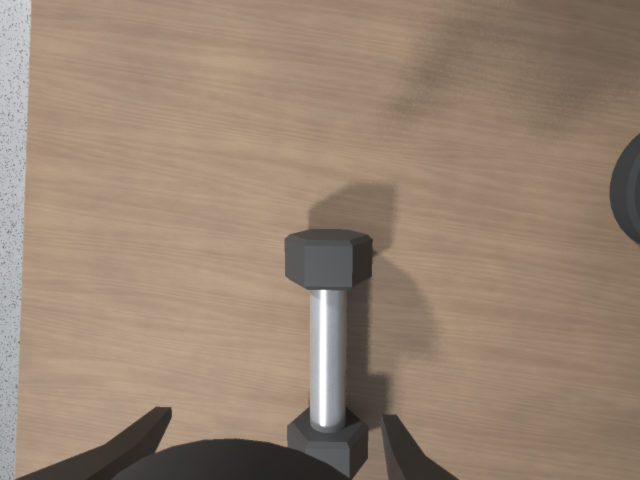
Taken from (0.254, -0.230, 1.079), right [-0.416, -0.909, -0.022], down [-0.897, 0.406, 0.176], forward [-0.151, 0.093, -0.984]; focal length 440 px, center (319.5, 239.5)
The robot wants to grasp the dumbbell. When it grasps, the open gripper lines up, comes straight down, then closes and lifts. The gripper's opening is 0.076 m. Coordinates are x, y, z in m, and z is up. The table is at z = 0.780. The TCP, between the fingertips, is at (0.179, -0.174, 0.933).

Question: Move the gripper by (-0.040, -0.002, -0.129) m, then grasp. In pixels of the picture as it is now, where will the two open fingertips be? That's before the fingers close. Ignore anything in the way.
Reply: (271, 352) and (385, 355)

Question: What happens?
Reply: It's held firmly, and lifts cleanly.
